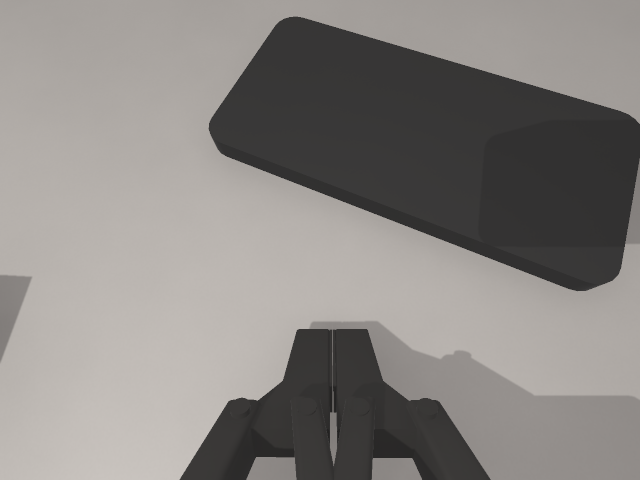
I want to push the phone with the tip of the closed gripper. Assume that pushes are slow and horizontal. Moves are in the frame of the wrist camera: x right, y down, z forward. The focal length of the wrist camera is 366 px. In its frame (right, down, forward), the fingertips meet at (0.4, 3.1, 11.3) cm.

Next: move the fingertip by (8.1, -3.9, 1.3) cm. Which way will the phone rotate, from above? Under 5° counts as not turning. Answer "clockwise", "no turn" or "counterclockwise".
counterclockwise

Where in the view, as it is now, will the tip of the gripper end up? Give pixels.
(566, 218)

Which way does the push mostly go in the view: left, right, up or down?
right

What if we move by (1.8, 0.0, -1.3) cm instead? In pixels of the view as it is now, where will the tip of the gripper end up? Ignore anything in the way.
(400, 355)
